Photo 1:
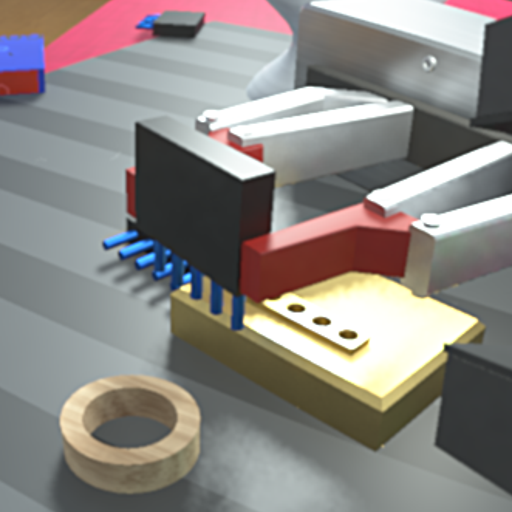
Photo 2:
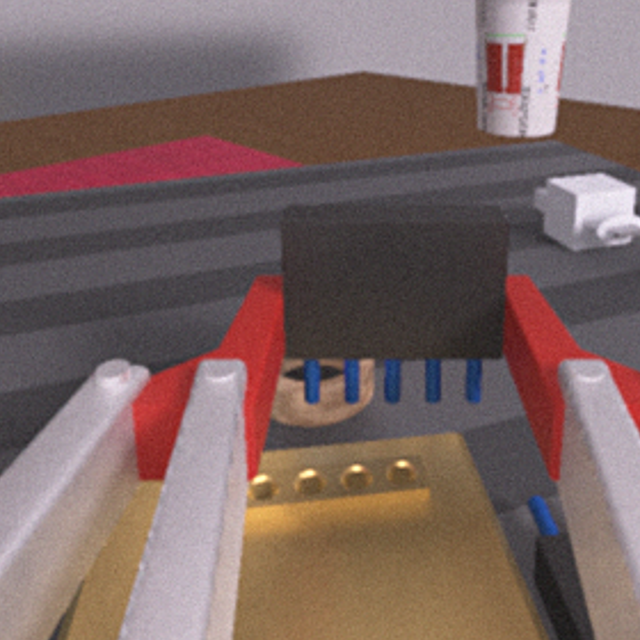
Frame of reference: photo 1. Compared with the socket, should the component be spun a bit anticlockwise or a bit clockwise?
anticlockwise
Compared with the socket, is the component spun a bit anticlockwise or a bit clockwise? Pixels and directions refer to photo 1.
clockwise
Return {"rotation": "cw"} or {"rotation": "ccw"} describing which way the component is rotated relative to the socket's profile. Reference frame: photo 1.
{"rotation": "cw"}
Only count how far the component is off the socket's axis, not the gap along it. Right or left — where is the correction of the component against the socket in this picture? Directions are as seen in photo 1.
Right
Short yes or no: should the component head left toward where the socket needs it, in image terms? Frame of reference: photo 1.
No
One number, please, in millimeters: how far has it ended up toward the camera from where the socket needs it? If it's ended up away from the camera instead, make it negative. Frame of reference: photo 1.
+1.3 mm
